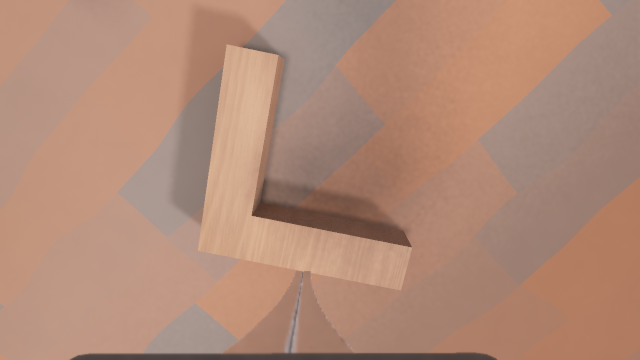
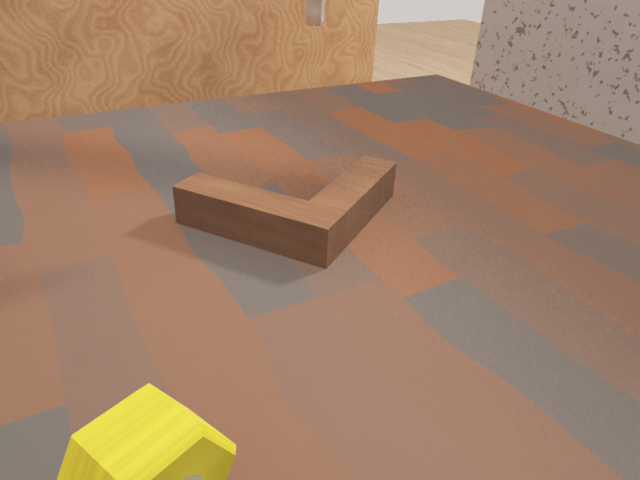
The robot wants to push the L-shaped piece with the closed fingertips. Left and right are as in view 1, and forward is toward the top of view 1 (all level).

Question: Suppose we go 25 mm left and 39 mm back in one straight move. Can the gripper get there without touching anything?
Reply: Yes
